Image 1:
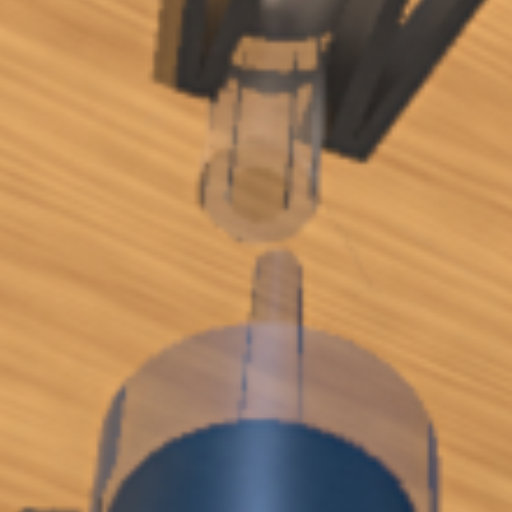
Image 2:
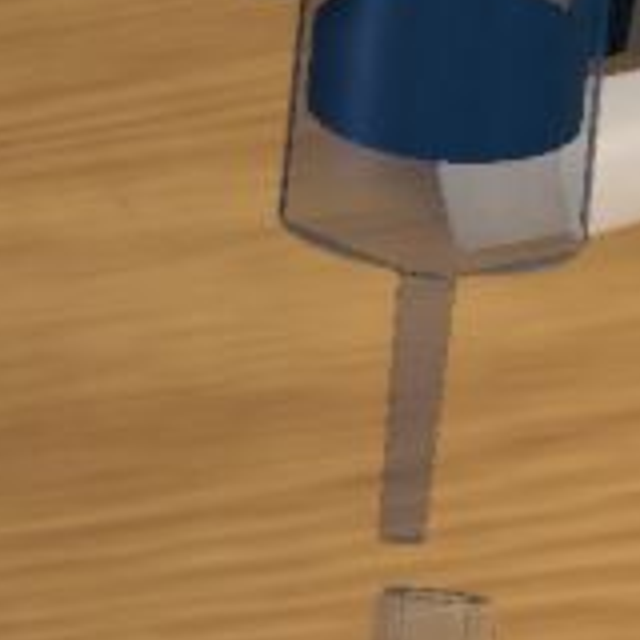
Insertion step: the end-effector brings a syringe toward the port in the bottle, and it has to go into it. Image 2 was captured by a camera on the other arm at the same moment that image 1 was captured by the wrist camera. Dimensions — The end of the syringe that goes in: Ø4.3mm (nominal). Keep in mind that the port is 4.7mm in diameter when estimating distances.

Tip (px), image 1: (278, 267)
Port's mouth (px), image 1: (258, 194)
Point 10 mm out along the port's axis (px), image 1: (252, 266)
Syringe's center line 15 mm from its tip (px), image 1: (271, 389)
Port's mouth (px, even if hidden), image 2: (436, 595)
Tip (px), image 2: (401, 540)
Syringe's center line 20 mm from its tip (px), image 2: (427, 271)
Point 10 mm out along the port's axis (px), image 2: (453, 457)
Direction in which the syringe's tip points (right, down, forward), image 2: [-0.10, 0.99, -0.05]
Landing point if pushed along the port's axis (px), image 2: (394, 595)
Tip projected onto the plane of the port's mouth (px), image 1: (280, 239)

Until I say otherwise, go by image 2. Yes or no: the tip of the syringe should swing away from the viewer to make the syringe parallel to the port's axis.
Yes

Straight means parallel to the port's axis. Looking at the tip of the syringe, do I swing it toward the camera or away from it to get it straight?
Away

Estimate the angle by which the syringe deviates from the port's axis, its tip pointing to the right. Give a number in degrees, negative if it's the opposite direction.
1

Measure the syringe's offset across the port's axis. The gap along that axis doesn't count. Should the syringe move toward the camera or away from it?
toward

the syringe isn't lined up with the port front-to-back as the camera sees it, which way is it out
back, away from the camera

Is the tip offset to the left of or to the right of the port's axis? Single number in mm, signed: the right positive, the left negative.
-3.0

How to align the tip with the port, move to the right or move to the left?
Right

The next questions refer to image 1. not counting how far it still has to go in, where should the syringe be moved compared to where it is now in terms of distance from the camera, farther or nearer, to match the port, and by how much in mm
nearer, 3.7 mm
